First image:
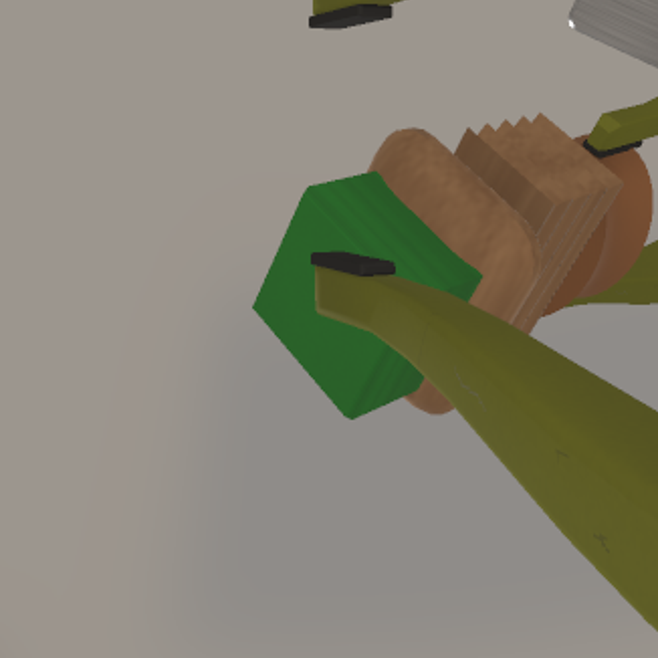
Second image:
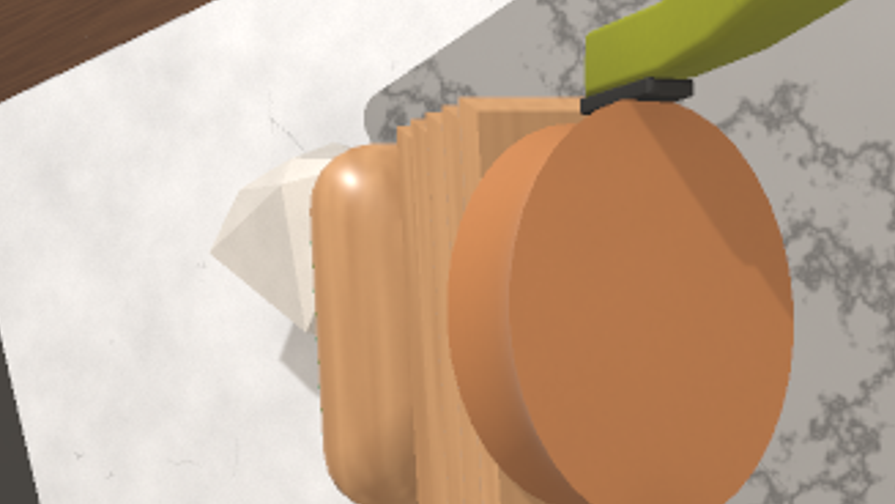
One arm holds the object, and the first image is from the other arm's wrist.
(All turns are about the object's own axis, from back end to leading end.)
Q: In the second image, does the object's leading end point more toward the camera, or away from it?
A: away

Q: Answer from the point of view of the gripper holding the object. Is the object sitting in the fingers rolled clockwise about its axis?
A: no
